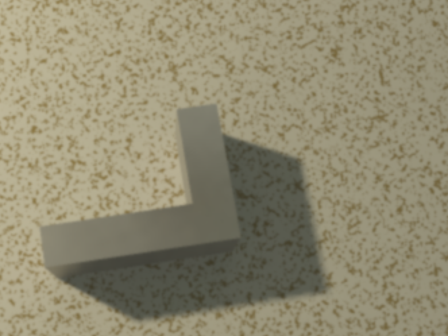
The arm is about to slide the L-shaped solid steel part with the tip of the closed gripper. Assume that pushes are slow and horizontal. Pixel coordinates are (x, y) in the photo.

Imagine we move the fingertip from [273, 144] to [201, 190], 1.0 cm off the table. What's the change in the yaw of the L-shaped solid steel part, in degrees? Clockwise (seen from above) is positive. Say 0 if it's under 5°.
0
